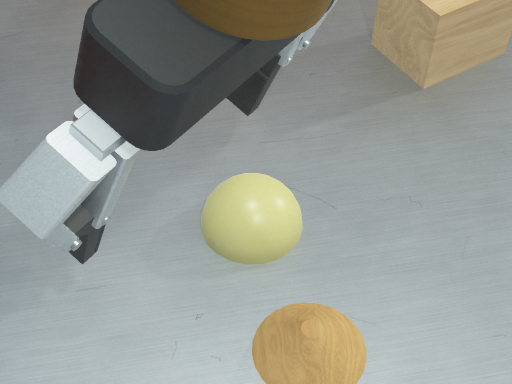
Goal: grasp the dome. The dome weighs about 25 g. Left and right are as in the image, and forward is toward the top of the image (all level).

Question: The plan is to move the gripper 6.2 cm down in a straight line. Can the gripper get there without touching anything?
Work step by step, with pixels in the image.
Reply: Path of the gripper's tip: (163, 165) to (171, 250)
Height above the table: 6.3 cm to 0.0 cm
After 4.2 cm, a finger hits the dome at (246, 173).
Answer: No
